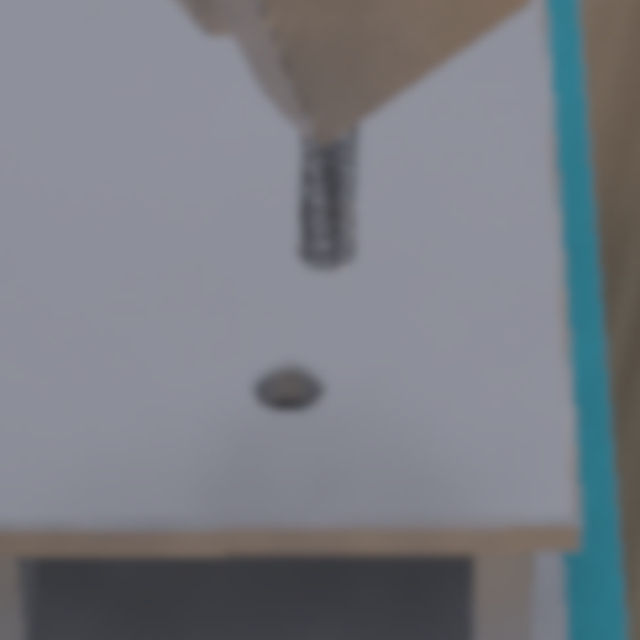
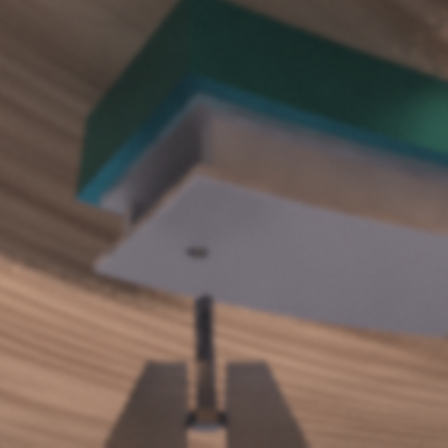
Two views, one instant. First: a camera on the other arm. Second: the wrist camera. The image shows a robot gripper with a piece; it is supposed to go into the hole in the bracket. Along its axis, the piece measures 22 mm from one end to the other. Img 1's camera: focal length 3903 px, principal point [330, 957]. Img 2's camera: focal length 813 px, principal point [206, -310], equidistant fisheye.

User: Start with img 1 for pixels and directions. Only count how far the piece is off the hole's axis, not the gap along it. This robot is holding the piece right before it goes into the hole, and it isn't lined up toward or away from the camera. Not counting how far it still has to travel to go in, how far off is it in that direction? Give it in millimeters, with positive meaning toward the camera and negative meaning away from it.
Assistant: -2.1 mm
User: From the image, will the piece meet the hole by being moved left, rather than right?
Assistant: Yes
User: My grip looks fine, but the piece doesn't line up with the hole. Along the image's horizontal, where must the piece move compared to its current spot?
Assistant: To the left of it.
